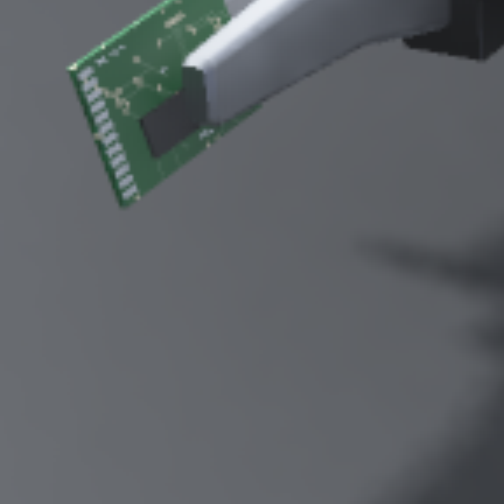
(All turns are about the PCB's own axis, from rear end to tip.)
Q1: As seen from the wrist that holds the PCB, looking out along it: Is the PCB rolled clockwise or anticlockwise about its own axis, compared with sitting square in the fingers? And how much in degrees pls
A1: 16° clockwise

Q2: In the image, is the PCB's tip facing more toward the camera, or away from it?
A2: toward
